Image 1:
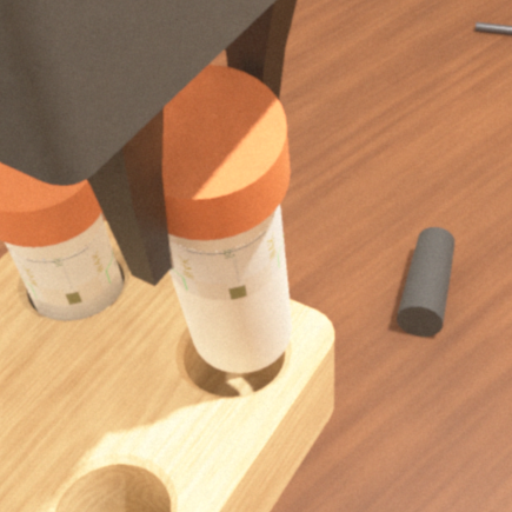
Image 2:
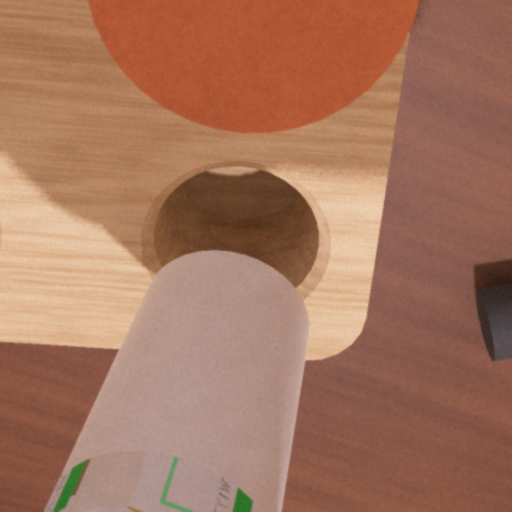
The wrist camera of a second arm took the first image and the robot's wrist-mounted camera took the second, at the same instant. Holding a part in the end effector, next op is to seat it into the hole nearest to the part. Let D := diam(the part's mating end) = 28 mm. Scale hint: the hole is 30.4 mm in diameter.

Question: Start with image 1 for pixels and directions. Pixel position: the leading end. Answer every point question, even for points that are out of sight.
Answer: (242, 330)

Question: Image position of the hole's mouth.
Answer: (233, 351)

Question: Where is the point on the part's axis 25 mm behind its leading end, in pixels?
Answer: (232, 282)

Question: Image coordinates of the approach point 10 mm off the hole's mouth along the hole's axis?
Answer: (230, 330)

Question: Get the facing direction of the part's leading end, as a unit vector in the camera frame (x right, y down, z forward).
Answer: [-0.03, 0.42, 0.91]

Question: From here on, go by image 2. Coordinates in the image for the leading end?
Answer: (227, 315)

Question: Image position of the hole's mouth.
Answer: (236, 246)

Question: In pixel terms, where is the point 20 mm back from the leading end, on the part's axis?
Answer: (198, 408)

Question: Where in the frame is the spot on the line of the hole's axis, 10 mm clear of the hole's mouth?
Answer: (233, 278)

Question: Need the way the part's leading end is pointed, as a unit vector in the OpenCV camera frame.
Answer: [0.15, -0.43, 0.89]

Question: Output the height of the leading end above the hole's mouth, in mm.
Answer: 13.7 mm

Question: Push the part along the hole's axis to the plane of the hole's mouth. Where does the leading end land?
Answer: (231, 268)

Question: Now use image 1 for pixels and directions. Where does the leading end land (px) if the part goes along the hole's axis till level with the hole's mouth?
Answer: (246, 358)

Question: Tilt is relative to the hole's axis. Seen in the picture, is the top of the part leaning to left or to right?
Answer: left

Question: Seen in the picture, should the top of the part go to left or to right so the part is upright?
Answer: right

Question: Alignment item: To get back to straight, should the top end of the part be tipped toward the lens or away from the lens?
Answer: The top end should be tipped 9° away from the lens.

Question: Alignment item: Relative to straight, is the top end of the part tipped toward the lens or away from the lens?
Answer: The top end is tipped 9° toward the lens.

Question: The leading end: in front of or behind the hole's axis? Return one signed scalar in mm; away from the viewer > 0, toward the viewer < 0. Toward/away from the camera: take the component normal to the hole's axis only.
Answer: -3.5
